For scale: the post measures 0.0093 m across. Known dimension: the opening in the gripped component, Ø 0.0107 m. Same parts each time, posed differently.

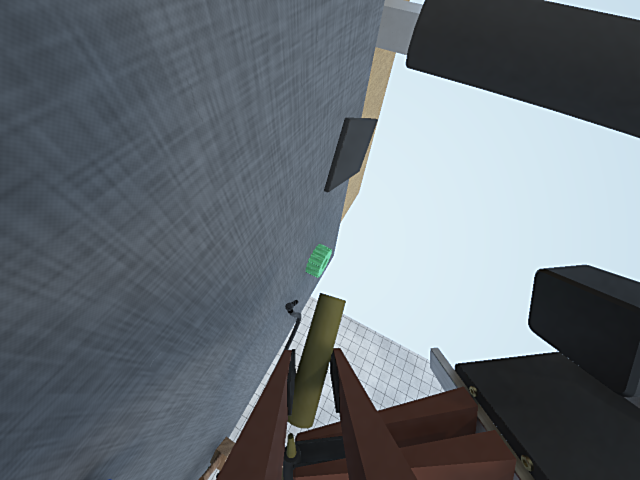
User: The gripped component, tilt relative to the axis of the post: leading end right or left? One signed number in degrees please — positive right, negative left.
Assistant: -21

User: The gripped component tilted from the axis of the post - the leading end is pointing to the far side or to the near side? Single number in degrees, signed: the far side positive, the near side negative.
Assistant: -27
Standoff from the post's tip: 8 mm

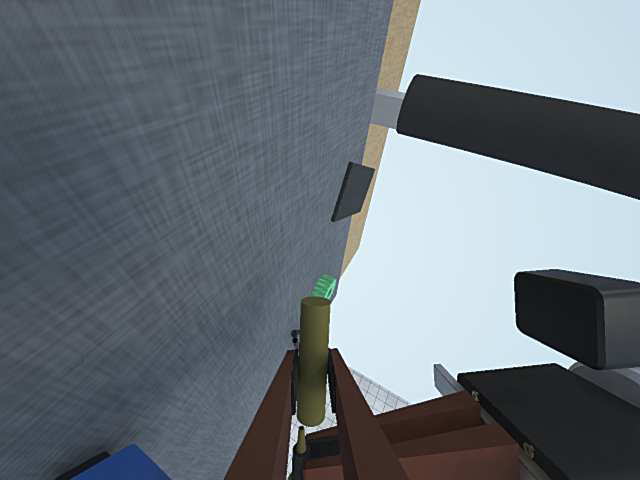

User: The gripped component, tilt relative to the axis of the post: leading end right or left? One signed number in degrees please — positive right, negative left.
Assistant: -2

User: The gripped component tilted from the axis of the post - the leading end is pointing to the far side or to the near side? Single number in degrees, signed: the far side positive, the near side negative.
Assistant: +3
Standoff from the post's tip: 5 mm

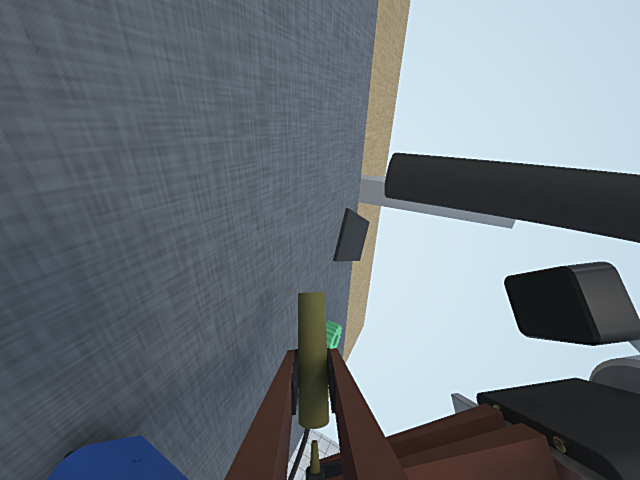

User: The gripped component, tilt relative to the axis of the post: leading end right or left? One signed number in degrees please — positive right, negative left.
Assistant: 0

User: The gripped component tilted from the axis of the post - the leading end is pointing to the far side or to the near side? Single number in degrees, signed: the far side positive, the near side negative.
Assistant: 0
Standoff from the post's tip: 8 mm

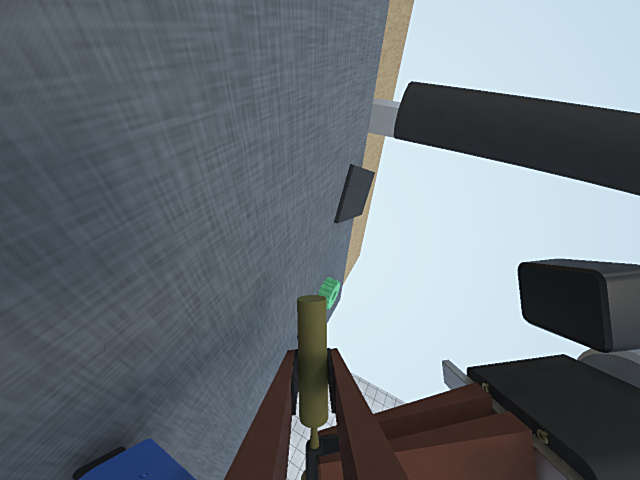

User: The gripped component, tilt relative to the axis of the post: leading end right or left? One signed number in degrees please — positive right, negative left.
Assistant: 0

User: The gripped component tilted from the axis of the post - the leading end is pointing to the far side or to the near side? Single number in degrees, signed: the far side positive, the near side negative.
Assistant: 0
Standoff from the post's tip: 3 mm

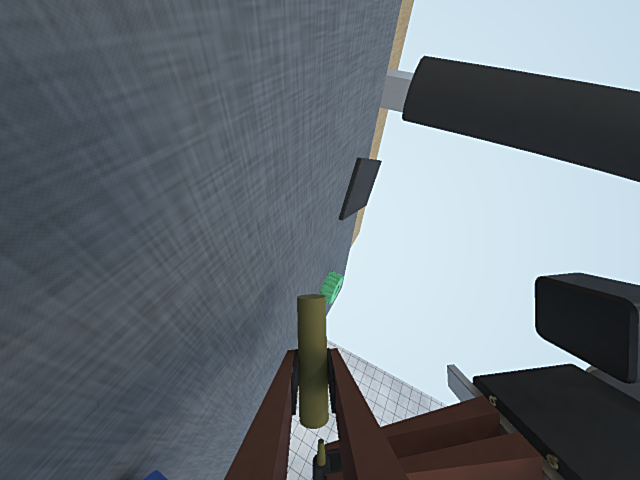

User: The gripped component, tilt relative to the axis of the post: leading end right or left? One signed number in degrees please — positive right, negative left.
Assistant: 0

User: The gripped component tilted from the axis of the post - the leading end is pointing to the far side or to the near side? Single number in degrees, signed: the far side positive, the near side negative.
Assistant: -10
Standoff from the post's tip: 12 mm

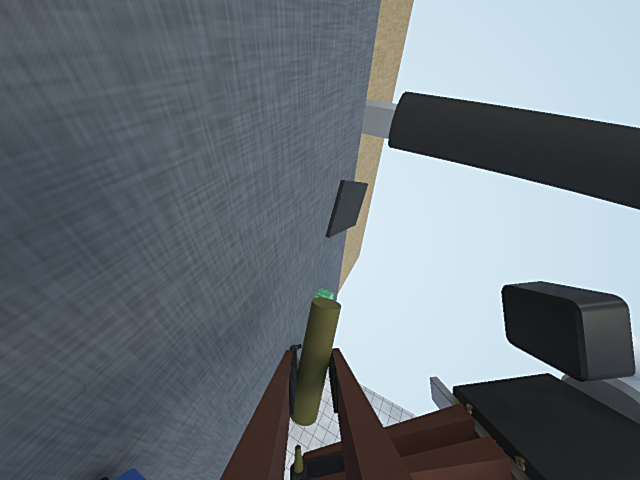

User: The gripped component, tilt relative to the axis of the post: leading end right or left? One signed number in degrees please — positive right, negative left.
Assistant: -12

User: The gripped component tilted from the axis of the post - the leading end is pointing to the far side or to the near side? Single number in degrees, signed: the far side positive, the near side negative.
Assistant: +7
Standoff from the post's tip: 16 mm

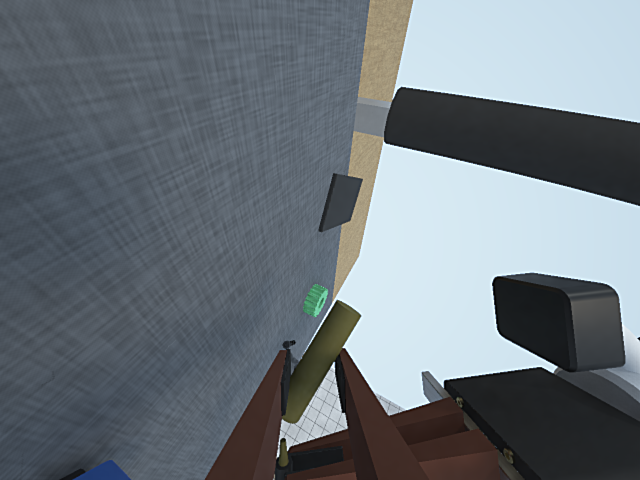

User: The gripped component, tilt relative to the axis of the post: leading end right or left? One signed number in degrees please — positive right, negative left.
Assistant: -32
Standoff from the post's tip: 14 mm

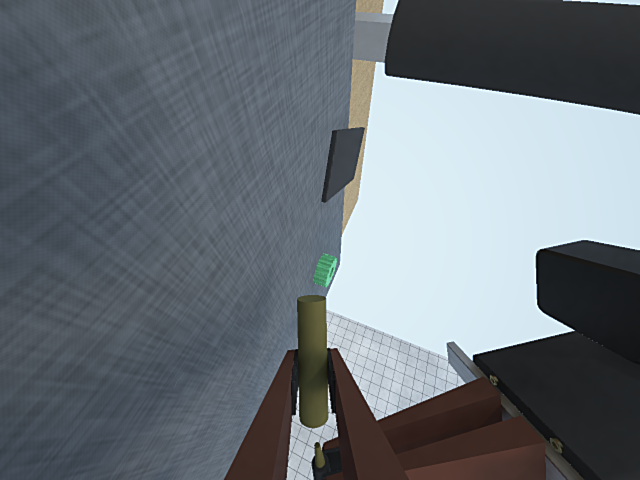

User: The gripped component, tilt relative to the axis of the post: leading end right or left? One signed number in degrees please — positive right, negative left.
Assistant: -9

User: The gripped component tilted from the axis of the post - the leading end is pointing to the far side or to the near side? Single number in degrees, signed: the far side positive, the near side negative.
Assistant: -11
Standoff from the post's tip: 9 mm
